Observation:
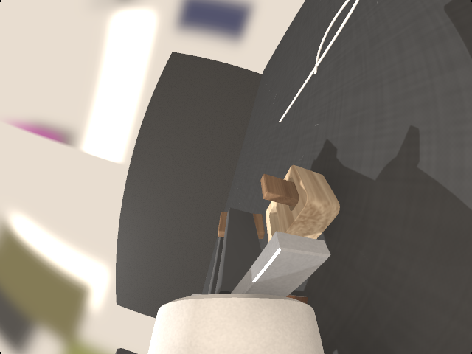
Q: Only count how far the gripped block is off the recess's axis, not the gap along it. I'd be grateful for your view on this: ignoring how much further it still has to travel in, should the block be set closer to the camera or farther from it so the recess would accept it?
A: farther
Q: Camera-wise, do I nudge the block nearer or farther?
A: farther
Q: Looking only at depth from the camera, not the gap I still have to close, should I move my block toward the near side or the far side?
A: Toward the far side.
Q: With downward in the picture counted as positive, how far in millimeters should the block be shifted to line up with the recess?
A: -5 mm
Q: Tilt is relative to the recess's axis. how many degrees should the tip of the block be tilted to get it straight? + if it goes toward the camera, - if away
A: -11°
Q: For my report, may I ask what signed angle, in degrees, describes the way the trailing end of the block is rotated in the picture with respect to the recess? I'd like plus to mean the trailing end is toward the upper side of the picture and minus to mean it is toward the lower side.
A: -11°
